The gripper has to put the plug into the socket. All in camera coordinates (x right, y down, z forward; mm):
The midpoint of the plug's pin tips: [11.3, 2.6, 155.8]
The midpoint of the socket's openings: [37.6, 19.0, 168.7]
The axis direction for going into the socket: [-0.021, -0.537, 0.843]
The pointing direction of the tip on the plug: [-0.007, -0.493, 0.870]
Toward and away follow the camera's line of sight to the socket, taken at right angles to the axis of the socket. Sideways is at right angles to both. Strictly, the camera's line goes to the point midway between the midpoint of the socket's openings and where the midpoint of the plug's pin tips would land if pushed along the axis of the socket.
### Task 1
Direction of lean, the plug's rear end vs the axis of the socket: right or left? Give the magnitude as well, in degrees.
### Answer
0 deg
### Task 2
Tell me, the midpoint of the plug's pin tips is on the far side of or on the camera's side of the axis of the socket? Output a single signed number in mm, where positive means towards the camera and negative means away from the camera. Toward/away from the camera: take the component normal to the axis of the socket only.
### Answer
27
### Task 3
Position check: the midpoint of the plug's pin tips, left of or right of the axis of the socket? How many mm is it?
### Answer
20 mm left
